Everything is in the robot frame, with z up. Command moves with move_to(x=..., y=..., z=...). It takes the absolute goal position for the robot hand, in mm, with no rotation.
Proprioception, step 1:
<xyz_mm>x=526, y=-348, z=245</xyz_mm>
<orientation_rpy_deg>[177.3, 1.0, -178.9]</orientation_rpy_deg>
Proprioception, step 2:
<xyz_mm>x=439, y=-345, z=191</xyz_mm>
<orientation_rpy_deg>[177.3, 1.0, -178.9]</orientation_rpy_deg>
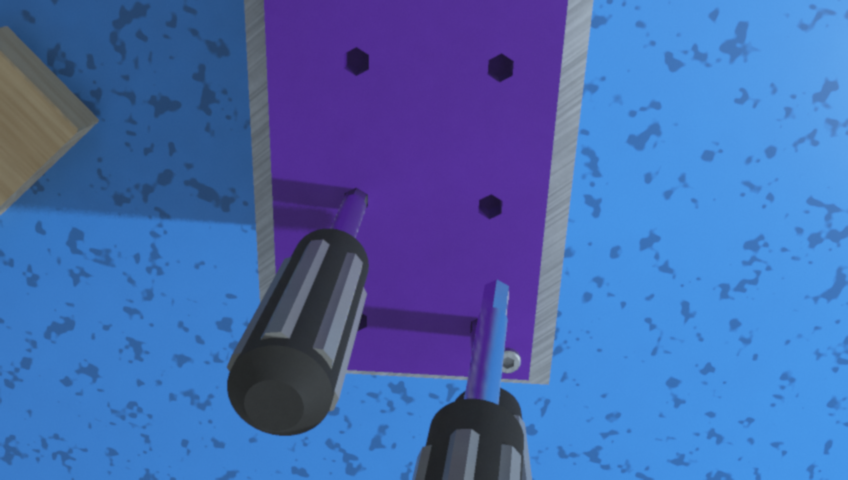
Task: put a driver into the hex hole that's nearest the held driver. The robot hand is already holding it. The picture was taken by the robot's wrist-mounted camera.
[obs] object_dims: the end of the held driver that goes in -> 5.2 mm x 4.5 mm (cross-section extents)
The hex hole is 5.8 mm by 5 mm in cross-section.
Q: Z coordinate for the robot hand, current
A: 191
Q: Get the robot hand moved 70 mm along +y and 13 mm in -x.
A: move_to(x=426, y=-275, z=191)
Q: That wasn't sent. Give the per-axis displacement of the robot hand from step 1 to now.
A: x=-87, y=3, z=-54
